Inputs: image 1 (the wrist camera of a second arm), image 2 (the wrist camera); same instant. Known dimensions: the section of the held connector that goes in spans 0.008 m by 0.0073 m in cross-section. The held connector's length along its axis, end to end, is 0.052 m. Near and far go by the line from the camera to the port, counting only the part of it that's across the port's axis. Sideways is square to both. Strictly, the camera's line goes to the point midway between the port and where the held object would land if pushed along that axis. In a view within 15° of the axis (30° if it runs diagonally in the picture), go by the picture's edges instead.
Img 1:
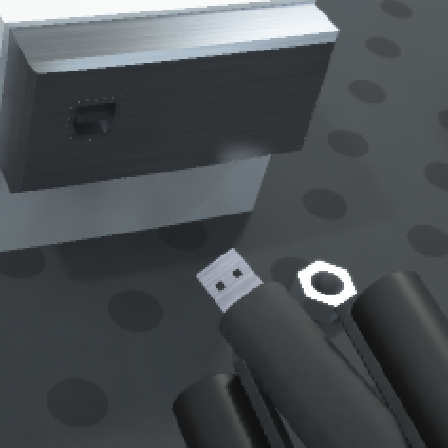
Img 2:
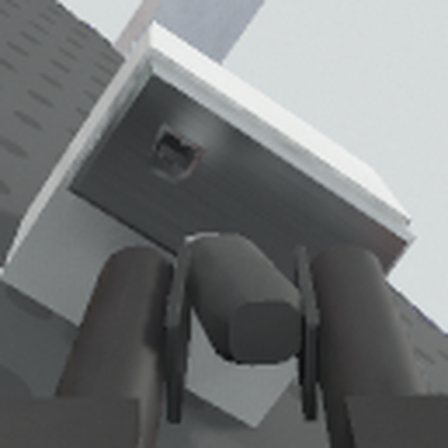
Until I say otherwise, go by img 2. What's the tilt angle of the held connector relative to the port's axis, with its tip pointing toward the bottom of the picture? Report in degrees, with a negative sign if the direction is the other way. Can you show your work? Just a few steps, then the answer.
Tip at (208, 255)
50 mm back along its center line: (262, 328)
If it were straight, that would be at (226, 380)
The difference has a component of 47.9 px toward the top of the picture
At about 7.01 px/mm, that's 47.9 / 7.01 = 6.8 mm
Its rear end leans asin(6.8 / 50) = 8° that way, so its tip points toward the bottom of the picture
Answer: 8
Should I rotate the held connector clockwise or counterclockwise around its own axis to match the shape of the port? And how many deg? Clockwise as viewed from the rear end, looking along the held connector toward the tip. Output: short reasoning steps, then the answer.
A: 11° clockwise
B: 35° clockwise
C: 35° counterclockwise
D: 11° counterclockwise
Across its tip, its midline runs from (186, 256) to (231, 253)
Matched to the port, that would run from (189, 243) to (227, 266)
So it's rolled about 35° counterclockwise
Answer: B
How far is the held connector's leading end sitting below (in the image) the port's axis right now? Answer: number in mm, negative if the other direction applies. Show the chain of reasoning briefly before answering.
Tip at (208, 255), port at (172, 156)
Gap along the axis ≈ 41.9 mm
Pushed straight in, it lands at (200, 190)
Its miss has a component of 35.0 px toward the bottom of the picture
Scale that way ≈ 4.57 px/mm
Offset = 35.0 / 4.57 = 7.7 mm
Answer: 7.7
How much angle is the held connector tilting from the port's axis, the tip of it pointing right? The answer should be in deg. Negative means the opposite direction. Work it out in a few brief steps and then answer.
Tip at (208, 255)
50 mm back along its center line: (262, 328)
If it were straight, that would be at (226, 380)
The difference has a component of 36.9 px right
At about 7.7 px/mm, that's 36.9 / 7.7 = 4.8 mm
Its rear end leans asin(4.8 / 50) = 6° that way, so its tip points left
Answer: -6
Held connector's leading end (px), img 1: (221, 272)
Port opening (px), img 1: (93, 119)
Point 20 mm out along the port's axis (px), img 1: (130, 185)
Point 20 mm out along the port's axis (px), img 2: (173, 181)
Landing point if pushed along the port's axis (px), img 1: (133, 126)
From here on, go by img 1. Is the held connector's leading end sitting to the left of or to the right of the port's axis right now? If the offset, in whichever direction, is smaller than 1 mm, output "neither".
Right
